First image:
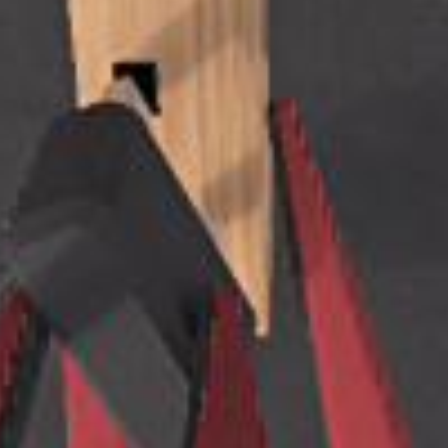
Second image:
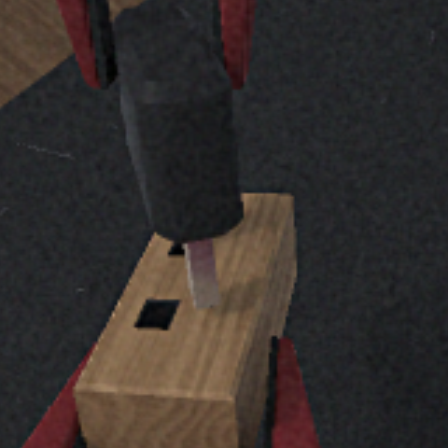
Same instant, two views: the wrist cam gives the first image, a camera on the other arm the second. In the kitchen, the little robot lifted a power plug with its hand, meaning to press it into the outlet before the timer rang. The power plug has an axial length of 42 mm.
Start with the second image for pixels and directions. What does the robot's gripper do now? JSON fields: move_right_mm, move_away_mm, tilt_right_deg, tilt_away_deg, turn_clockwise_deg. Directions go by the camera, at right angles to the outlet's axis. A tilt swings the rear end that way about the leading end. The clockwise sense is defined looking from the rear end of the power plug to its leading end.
{"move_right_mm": -3.6, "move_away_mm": 0.3, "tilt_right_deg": 1, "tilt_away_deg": 1, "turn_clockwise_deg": 24}

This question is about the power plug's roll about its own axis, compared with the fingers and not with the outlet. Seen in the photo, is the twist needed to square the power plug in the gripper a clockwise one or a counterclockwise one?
It's a clockwise twist.

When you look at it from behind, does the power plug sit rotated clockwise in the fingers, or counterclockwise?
counterclockwise
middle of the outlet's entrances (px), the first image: [141, 160]
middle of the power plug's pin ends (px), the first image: [165, 164]
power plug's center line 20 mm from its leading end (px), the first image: [148, 246]
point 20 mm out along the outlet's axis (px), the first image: [124, 239]
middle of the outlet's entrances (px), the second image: [173, 277]
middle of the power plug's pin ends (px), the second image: [193, 264]
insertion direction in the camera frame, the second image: [0.04, 0.86, 0.51]
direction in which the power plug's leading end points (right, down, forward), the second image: [0.06, 0.85, 0.52]
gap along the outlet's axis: 2.4 mm
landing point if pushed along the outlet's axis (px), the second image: [194, 275]
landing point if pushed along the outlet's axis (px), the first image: [167, 155]
